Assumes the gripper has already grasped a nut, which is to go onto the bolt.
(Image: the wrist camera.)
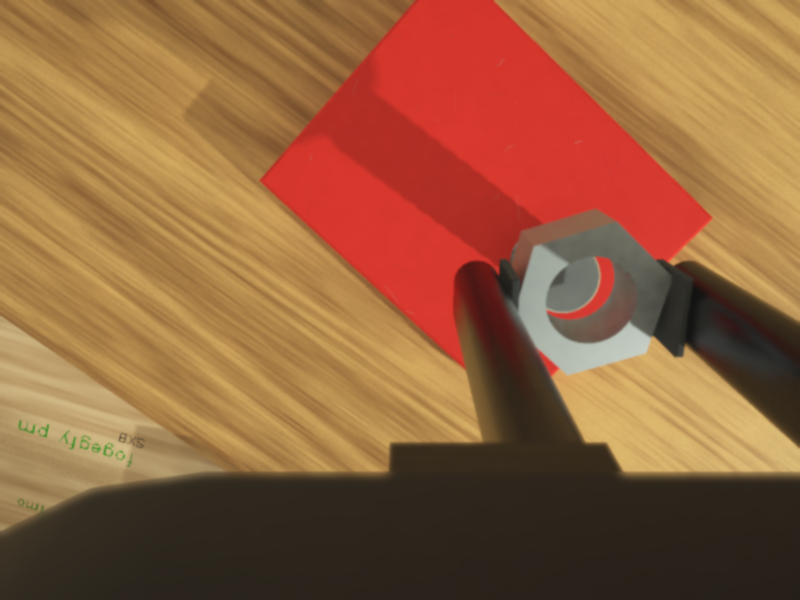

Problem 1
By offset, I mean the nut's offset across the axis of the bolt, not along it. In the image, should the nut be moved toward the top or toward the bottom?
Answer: Bottom

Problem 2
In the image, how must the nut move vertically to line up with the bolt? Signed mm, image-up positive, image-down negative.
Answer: -1 mm

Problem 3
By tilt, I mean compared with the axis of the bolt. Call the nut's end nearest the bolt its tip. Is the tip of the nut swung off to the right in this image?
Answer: No.

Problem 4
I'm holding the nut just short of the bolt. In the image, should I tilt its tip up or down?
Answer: Down
